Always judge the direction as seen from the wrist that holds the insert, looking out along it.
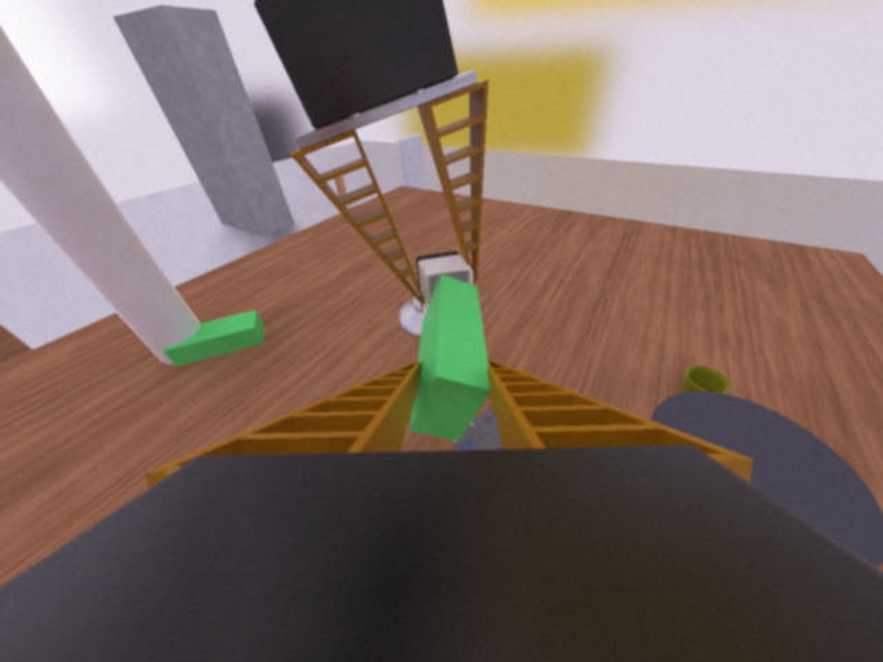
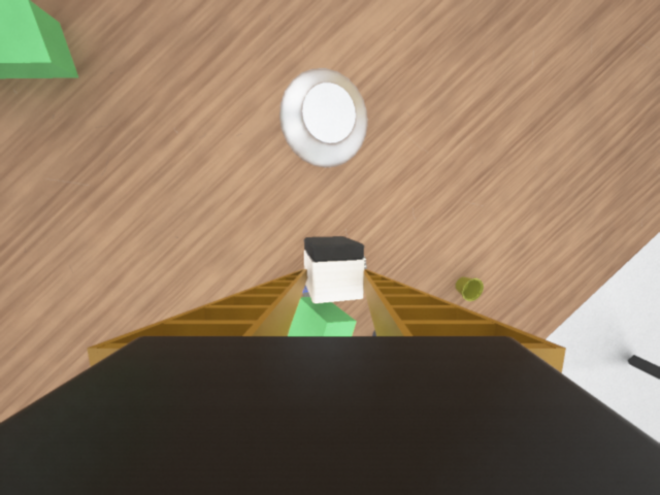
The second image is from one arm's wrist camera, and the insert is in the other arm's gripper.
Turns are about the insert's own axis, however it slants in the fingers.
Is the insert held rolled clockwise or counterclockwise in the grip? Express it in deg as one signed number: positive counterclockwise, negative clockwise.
-22
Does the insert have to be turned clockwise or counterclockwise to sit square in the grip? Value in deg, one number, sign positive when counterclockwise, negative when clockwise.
22
